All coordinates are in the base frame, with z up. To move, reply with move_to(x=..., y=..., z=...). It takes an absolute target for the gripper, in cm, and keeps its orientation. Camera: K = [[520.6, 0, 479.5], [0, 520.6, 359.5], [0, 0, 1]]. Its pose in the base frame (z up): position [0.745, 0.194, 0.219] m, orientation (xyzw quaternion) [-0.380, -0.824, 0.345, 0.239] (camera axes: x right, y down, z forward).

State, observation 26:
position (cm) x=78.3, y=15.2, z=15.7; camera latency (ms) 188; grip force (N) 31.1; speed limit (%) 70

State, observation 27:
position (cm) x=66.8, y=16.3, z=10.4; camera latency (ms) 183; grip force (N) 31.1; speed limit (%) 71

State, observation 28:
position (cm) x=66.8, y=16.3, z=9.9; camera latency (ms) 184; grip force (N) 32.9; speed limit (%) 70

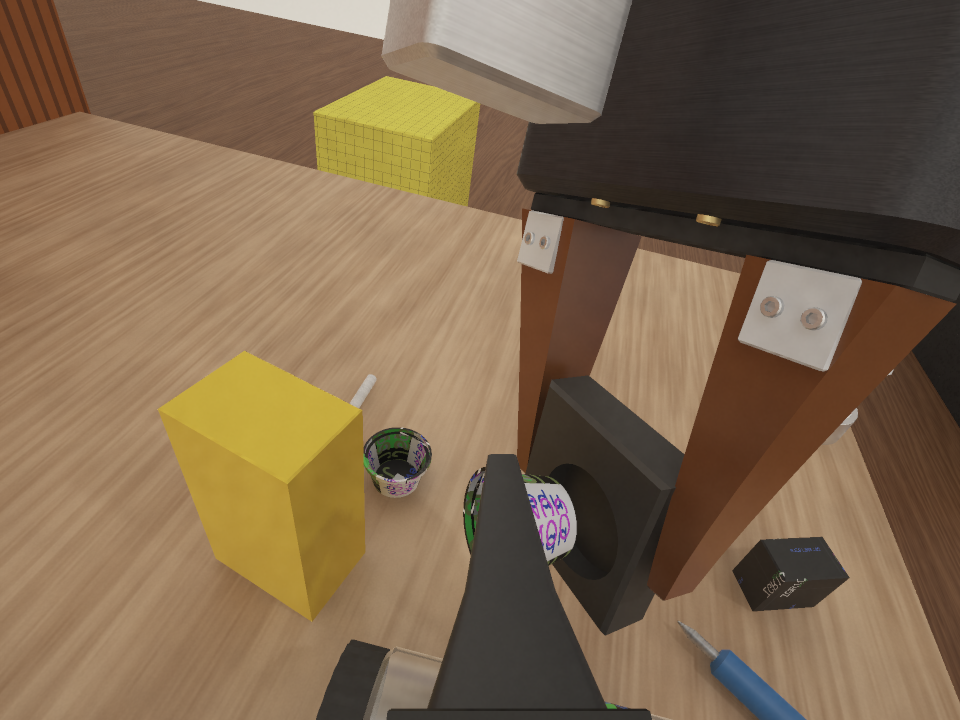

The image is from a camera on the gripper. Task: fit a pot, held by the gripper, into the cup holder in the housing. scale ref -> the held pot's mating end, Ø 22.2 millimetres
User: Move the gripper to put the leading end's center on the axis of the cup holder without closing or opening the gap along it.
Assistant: move_to(x=66.9, y=16.3, z=9.4)
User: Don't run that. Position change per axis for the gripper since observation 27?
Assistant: x=0.0, y=0.0, z=-0.5
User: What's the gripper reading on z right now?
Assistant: 9.9 cm
